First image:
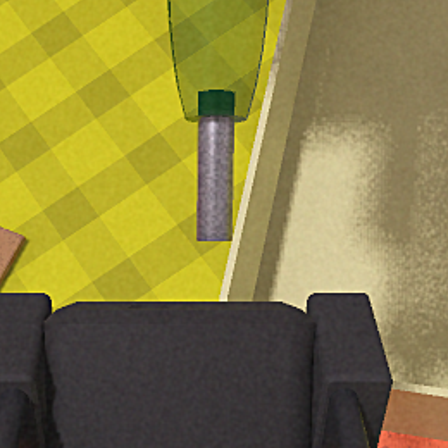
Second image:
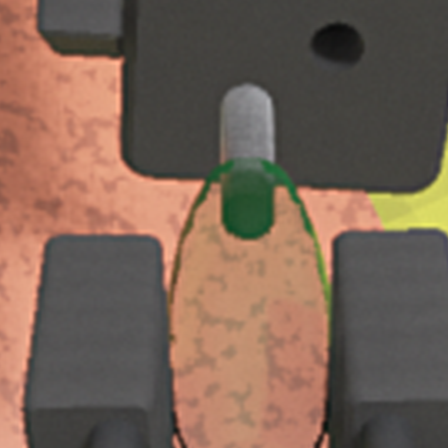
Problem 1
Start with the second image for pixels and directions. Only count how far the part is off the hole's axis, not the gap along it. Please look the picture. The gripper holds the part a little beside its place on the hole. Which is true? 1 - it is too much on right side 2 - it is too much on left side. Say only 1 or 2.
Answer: 2
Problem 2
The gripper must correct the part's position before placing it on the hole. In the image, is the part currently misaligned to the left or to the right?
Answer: To the left
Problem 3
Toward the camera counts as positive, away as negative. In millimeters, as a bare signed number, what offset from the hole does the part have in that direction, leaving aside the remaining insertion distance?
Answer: -1
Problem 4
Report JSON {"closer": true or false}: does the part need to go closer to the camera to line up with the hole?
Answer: {"closer": true}
